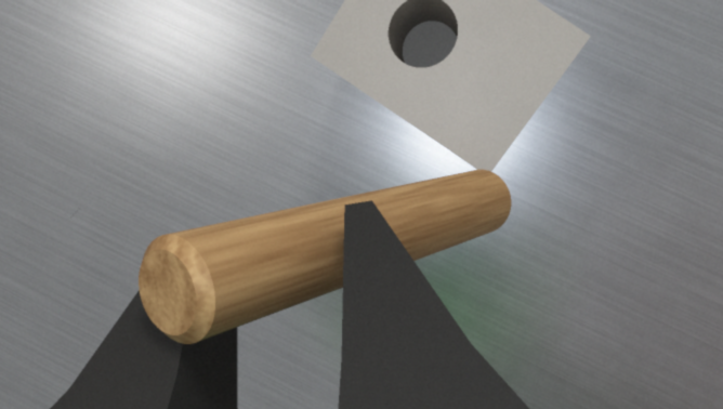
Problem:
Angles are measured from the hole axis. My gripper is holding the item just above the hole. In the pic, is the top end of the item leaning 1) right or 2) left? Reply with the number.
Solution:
2

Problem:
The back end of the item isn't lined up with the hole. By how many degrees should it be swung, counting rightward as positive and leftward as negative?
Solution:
+27°

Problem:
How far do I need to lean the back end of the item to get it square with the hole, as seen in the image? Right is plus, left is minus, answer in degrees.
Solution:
27°

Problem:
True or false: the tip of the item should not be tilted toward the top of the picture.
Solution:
True

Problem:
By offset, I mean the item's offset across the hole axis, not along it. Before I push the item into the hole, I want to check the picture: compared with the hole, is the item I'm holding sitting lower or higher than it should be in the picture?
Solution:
lower

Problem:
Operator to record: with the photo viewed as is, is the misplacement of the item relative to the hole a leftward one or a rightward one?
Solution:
Rightward
